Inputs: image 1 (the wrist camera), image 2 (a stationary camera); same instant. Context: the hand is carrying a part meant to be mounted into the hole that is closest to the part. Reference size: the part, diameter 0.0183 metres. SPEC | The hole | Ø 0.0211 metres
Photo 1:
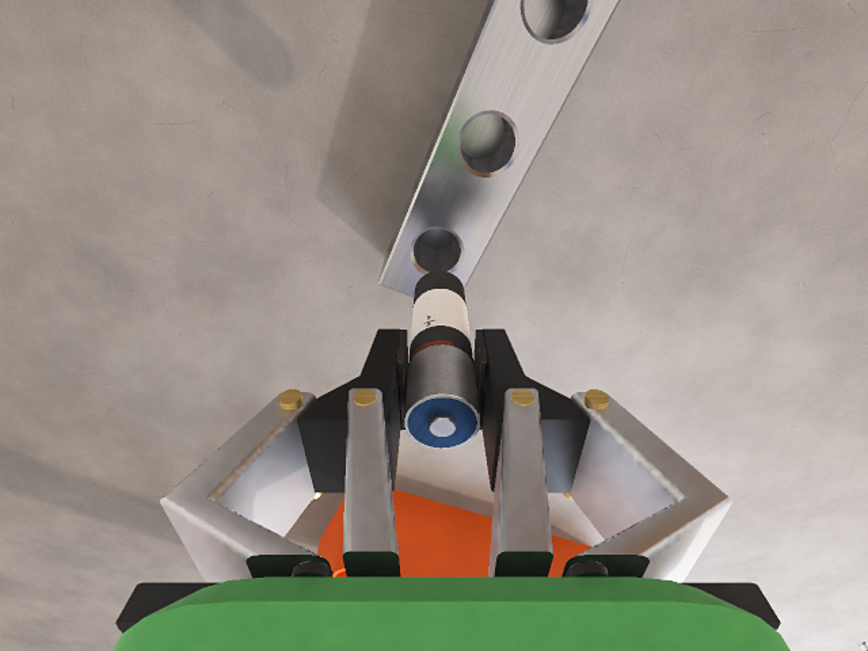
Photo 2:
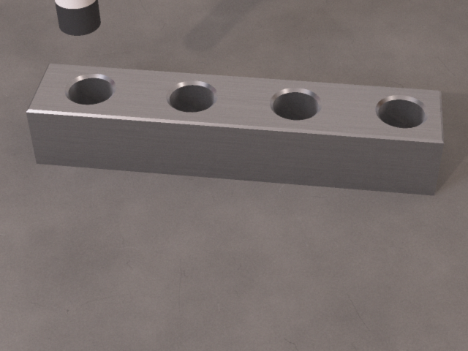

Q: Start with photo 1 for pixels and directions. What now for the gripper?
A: It's lined up and straight, so slide it straight in.
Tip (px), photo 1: (439, 292)
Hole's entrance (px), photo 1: (437, 252)
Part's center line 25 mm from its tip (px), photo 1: (440, 330)
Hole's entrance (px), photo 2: (90, 88)
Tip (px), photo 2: (80, 24)
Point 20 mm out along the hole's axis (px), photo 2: (85, 53)
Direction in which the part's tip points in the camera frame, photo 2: [0.01, 0.74, 0.68]
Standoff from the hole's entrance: 36 mm
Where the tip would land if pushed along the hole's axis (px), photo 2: (89, 89)
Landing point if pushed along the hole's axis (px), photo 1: (438, 254)

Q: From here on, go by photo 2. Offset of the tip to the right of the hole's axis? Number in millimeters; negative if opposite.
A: -1

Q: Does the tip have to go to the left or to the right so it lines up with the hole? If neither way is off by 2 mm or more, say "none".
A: none
